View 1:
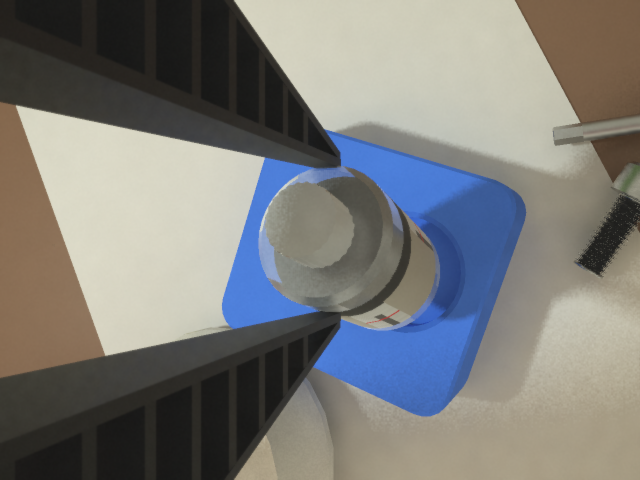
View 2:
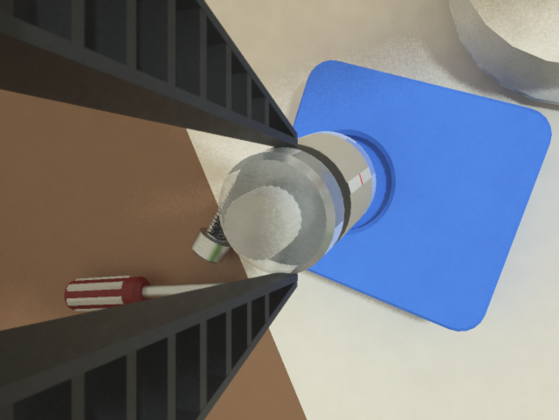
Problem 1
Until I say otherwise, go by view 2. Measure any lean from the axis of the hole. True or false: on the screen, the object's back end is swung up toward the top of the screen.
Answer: False

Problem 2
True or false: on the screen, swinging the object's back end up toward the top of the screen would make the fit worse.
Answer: False

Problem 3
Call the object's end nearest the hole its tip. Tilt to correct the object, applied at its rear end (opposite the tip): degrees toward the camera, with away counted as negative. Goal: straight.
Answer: -2.9°

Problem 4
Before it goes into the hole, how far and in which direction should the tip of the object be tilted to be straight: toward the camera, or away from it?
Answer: 2.9° toward the camera

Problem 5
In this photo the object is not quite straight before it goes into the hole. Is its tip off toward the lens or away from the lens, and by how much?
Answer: Away from the lens, 2.9°
